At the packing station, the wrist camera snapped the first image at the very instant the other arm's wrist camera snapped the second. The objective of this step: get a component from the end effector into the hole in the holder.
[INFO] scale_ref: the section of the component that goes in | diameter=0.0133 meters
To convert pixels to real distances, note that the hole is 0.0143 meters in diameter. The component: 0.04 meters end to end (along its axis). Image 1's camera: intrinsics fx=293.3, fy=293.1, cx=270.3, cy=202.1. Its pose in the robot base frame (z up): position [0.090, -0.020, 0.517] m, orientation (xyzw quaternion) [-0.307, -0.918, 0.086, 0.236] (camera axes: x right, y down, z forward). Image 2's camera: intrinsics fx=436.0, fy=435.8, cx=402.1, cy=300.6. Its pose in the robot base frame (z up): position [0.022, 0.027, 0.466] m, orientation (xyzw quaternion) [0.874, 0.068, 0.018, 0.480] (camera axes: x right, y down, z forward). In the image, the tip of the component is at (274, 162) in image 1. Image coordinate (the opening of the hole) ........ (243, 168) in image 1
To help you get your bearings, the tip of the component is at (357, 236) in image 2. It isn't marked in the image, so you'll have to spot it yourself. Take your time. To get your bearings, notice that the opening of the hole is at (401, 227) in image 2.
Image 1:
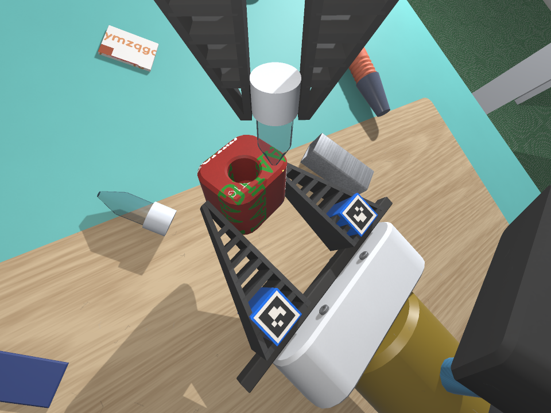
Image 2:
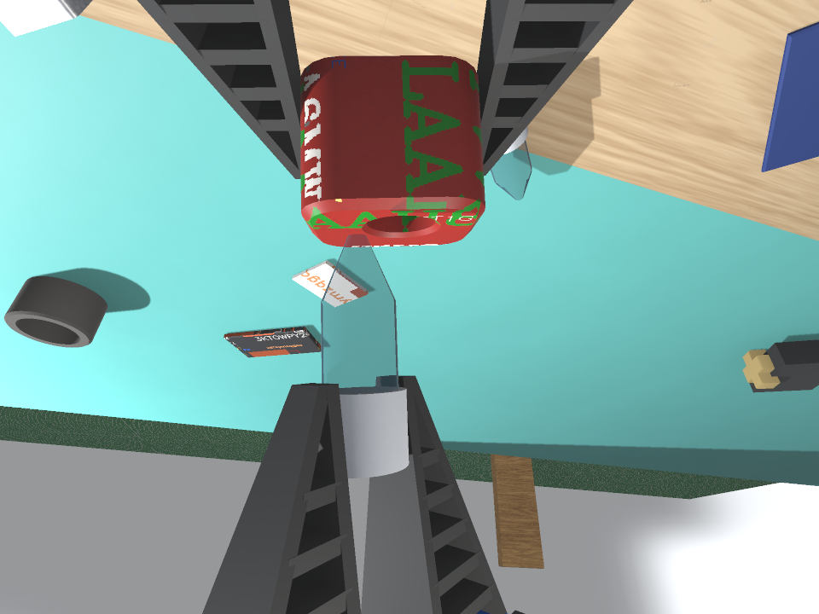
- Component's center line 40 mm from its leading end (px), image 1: (275, 77)
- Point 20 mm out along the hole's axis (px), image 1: (239, 135)
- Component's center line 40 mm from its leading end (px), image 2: (362, 464)
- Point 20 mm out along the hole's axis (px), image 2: (404, 324)
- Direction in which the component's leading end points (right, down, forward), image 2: [-0.03, -0.99, 0.12]
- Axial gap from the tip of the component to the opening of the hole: 4.4 mm
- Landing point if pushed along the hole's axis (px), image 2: (356, 212)
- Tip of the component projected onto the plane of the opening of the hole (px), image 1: (274, 169)

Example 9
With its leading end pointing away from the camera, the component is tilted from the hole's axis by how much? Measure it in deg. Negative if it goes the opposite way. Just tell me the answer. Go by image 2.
0.1

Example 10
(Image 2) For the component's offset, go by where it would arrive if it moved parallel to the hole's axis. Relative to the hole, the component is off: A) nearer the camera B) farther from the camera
A
